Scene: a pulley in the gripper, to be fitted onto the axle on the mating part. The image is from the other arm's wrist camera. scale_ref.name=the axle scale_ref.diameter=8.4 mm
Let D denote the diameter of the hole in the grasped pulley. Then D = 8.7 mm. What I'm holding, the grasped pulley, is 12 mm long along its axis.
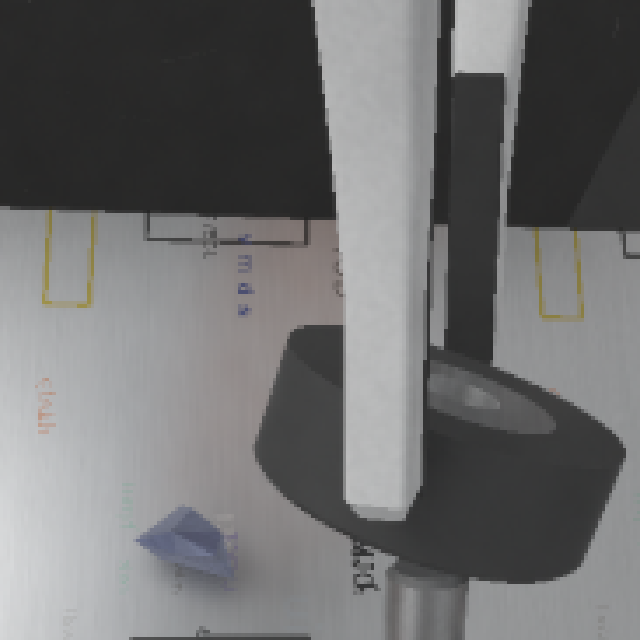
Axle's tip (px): [427, 567]
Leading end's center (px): [418, 502]
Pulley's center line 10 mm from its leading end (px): [451, 410]
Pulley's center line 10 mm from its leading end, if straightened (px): [424, 404]
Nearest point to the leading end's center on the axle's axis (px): [430, 505]
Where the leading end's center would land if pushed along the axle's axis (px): [415, 562]
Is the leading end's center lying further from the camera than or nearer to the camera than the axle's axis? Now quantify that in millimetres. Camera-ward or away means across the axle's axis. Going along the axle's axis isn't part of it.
Further, 1.1 mm
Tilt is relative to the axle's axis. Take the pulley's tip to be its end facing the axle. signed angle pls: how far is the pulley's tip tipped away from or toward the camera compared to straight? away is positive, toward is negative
+2°
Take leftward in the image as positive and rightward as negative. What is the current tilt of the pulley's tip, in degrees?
16°
